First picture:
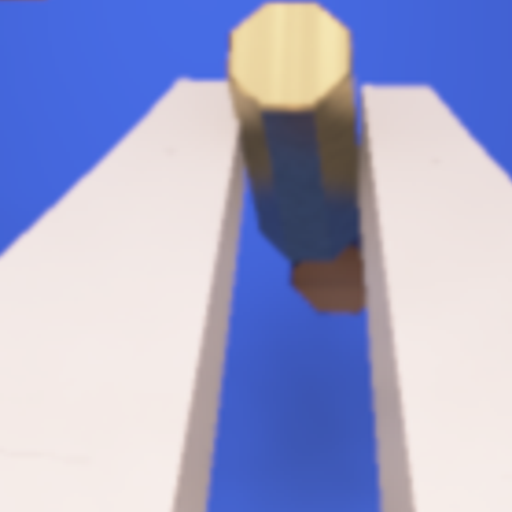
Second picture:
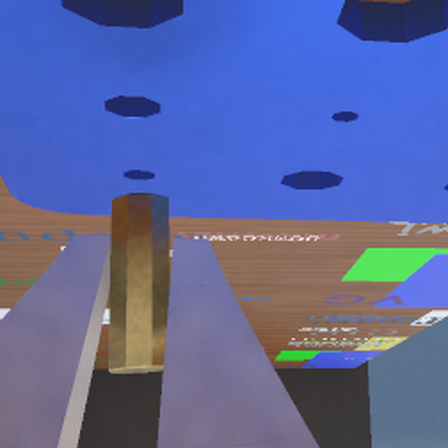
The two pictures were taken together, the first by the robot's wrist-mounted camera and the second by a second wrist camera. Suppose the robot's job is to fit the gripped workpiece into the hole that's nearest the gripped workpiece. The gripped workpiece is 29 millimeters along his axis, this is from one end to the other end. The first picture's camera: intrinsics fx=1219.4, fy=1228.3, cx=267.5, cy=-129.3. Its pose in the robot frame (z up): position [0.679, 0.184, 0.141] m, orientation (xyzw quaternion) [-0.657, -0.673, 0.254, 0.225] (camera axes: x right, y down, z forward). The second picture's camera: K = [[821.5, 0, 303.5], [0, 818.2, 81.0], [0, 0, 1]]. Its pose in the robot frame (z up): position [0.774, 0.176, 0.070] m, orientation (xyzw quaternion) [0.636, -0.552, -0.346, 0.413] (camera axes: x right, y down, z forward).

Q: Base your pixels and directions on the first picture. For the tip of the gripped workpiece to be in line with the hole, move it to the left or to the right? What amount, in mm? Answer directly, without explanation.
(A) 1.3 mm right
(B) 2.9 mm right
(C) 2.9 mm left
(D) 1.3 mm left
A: B
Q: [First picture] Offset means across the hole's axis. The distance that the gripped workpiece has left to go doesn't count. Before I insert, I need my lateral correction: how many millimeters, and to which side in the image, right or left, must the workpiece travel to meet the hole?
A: 2.9 mm, right
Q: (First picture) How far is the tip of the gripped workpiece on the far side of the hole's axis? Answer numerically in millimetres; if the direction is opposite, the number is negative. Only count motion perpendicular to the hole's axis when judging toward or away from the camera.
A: -2.7
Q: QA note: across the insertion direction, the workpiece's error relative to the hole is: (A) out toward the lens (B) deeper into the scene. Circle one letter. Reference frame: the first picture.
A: A
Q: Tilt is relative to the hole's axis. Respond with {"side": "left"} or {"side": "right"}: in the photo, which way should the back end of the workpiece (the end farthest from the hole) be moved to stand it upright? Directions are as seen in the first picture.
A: {"side": "right"}
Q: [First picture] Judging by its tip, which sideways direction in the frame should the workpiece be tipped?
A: Left
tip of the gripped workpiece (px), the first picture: (311, 213)
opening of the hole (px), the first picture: (338, 264)
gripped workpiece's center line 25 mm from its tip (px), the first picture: (292, 79)
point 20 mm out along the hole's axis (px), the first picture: (341, 184)
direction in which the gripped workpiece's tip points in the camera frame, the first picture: [0.09, 0.65, 0.75]
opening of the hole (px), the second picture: (132, 107)
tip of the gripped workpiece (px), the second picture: (140, 200)
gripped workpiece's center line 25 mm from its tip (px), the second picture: (139, 345)
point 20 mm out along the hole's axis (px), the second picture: (124, 208)
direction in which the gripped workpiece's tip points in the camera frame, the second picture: [-0.07, -0.92, 0.39]
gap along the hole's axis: 19.1 mm
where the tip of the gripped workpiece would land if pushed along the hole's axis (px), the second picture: (147, 103)
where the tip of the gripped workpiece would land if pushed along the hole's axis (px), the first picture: (311, 287)
